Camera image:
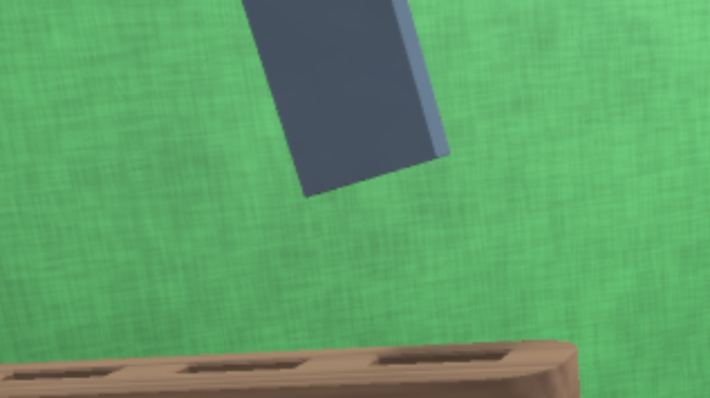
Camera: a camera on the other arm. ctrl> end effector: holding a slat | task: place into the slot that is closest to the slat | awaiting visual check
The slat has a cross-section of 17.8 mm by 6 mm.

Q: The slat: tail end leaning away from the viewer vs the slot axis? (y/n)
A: yes
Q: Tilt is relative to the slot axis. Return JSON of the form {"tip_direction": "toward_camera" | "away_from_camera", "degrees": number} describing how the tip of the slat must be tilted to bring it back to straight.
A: {"tip_direction": "away_from_camera", "degrees": 3}
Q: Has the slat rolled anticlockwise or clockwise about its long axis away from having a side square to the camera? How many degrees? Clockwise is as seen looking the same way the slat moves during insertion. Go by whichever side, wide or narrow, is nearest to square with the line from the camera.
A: 20° clockwise
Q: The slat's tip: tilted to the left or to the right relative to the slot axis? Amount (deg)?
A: 10° right
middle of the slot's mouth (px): (436,357)
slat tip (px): (377,176)
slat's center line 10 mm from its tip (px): (352,92)
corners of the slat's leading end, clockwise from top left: (304,198), (437,158), (451,154), (322,193)
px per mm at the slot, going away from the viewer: 1.4
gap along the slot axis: 23 mm
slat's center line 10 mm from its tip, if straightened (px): (367,89)
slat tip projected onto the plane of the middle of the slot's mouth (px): (400,359)
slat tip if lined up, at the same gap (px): (415,173)
